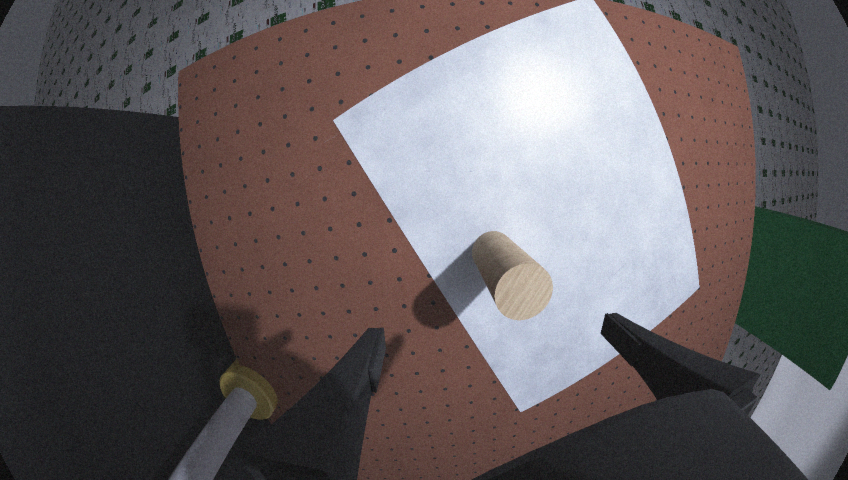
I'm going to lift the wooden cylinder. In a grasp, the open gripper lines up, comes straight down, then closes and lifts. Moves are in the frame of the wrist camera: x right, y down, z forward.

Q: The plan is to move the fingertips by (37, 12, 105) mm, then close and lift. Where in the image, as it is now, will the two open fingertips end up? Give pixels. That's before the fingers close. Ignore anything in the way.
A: (453, 307) and (566, 300)

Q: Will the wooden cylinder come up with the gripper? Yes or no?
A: No

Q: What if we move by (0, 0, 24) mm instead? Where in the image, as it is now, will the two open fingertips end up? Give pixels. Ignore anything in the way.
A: (391, 321) and (576, 311)

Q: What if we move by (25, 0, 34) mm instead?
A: (443, 316) and (605, 304)

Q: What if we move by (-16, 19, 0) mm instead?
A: (347, 378) and (565, 368)

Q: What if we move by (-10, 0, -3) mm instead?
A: (359, 339) and (587, 327)
